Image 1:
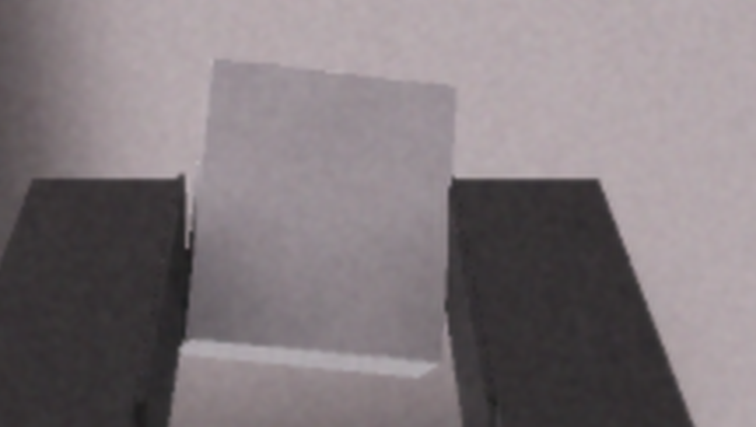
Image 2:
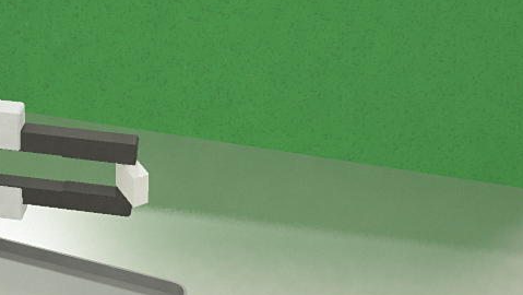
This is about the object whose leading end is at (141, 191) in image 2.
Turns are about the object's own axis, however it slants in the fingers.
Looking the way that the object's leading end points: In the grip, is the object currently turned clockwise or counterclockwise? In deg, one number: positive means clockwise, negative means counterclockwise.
8
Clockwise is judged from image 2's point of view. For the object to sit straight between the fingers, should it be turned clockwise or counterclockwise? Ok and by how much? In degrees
8° clockwise
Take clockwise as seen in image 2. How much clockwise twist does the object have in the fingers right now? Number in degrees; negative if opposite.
-8
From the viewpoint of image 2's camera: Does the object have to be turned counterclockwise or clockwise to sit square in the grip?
Clockwise
